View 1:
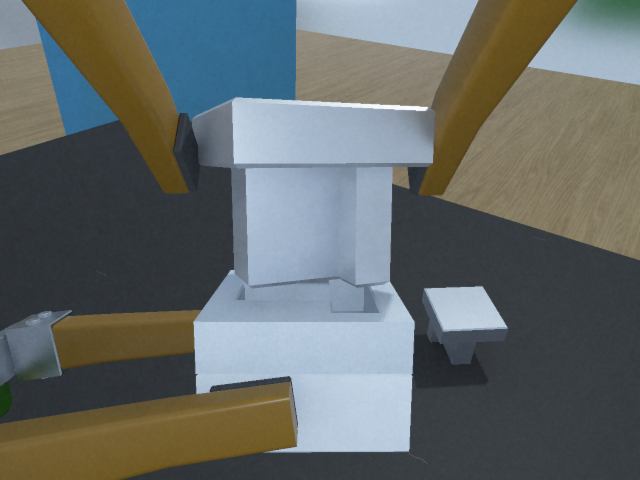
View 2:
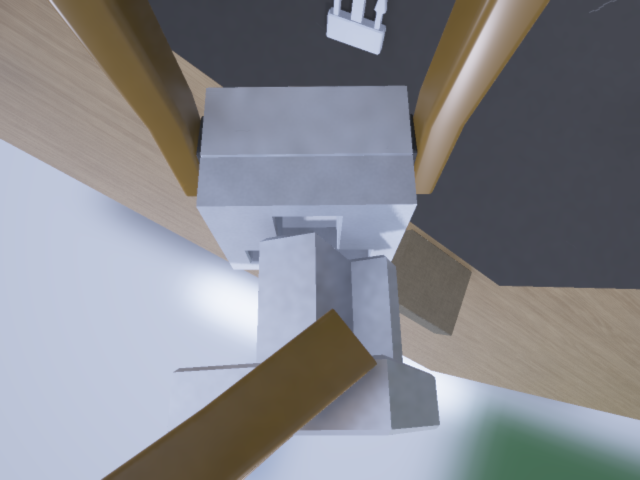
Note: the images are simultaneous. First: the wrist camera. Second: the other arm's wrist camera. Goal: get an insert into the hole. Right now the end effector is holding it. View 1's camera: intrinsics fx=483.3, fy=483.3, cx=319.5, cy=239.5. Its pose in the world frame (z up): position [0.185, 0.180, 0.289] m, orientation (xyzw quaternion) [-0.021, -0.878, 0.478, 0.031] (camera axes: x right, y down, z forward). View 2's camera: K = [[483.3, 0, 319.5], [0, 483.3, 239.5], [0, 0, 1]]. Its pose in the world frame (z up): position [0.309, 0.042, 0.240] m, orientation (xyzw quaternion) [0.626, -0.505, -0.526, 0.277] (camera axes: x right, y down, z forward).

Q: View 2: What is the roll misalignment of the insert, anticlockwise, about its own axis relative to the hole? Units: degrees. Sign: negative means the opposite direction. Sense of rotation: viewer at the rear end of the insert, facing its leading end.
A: 23

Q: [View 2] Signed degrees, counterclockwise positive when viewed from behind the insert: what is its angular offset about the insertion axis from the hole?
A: +23

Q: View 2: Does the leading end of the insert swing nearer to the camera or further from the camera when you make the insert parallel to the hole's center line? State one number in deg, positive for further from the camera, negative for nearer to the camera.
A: 0

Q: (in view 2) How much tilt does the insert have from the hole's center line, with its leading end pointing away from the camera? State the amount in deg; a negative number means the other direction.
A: 0

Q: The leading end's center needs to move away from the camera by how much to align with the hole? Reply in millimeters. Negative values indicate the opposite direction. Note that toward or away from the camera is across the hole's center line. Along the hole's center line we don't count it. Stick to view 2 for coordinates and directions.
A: 1.1

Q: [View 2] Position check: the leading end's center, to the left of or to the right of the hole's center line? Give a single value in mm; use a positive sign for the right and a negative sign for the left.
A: 1.9

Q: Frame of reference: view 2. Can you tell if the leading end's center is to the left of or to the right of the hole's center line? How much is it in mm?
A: right, 1.9 mm
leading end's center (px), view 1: (302, 276)
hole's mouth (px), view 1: (306, 291)
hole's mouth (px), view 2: (309, 242)
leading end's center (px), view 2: (315, 254)
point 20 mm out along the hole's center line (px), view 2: (309, 311)
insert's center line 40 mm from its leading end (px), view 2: (317, 402)
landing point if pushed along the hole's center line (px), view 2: (315, 241)
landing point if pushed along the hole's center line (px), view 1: (302, 289)

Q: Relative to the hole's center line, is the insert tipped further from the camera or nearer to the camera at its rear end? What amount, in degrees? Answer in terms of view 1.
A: 0°
